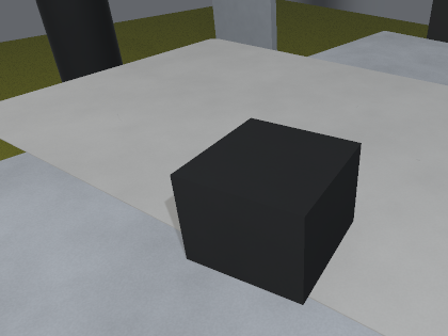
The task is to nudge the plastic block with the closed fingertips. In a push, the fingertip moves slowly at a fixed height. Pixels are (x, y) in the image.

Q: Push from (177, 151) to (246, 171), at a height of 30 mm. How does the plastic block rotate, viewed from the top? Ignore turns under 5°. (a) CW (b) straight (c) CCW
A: b

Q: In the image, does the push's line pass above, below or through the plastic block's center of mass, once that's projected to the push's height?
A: Through it

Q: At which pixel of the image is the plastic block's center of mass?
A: (274, 200)

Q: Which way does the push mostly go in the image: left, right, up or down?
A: right
